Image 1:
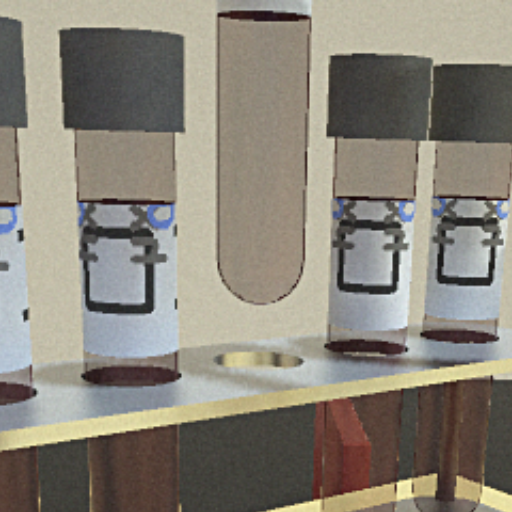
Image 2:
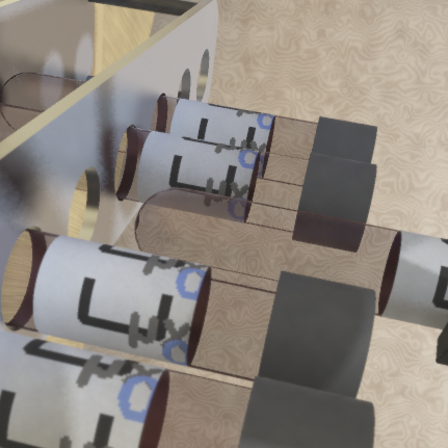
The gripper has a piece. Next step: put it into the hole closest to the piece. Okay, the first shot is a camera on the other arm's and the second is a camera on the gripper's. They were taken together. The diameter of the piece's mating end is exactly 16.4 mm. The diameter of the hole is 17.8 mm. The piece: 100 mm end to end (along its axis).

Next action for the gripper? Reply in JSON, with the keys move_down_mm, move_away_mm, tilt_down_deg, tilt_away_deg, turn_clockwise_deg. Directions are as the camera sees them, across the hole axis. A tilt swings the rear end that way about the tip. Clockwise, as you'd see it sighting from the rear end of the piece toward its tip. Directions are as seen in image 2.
{"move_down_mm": 0.0, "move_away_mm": 0.2, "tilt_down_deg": 0, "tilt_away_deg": 0, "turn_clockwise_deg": 0}
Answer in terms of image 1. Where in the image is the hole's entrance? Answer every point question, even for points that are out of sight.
(258, 360)
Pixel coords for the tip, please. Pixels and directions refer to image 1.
(260, 303)
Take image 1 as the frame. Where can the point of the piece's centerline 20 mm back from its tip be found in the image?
(261, 193)
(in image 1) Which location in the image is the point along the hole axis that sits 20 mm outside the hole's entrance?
(259, 254)
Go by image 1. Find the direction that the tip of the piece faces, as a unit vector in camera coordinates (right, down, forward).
[-0.03, 0.94, 0.35]
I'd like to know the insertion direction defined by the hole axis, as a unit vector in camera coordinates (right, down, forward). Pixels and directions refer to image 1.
[-0.03, 0.94, 0.35]
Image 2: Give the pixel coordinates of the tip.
(137, 222)
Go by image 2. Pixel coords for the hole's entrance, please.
(84, 211)
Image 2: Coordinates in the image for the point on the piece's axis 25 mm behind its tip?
(261, 247)
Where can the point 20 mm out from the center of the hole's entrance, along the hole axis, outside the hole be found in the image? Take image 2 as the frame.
(182, 231)
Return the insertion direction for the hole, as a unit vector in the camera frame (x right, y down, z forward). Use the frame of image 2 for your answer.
[-0.97, -0.21, 0.13]
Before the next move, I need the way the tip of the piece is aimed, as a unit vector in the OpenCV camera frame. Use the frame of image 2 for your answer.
[-0.97, -0.21, 0.12]
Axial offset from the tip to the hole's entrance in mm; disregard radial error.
10.9 mm
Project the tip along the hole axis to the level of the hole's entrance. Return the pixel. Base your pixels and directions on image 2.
(84, 211)
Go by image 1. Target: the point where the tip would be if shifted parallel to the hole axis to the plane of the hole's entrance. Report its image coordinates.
(259, 360)
